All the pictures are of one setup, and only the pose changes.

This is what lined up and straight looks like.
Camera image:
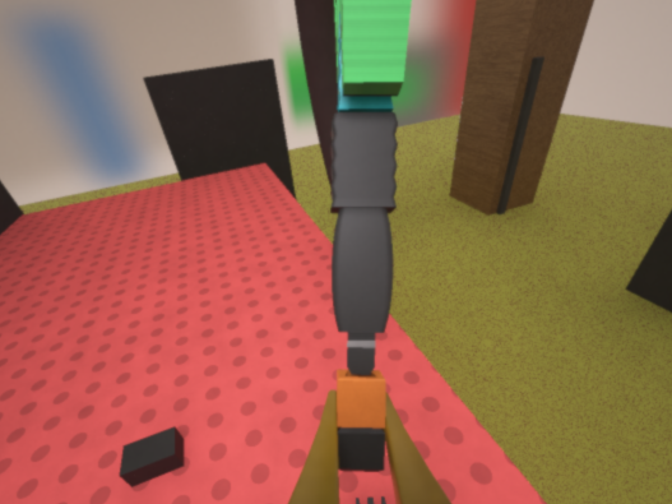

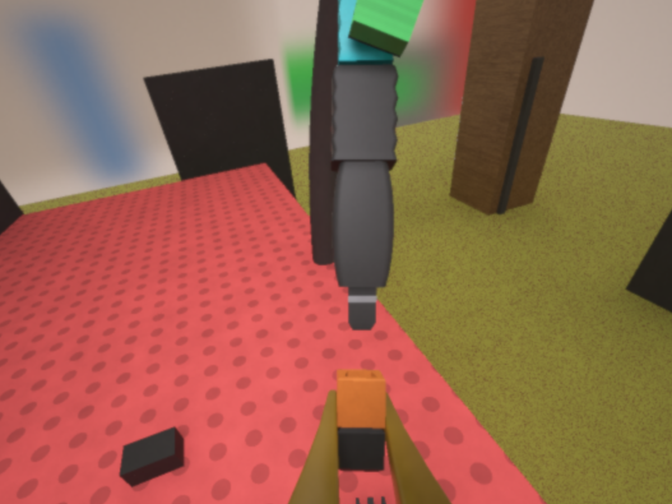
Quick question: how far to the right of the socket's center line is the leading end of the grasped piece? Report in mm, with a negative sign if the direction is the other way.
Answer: 0.1
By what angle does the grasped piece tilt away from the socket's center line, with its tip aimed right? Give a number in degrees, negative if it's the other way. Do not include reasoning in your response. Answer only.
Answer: 0
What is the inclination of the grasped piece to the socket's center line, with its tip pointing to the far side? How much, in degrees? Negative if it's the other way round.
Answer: 0
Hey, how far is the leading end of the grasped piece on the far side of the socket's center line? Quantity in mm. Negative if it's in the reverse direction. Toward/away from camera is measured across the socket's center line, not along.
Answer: 0.2
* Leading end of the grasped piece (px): (361, 329)
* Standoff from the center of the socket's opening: 11.4 mm
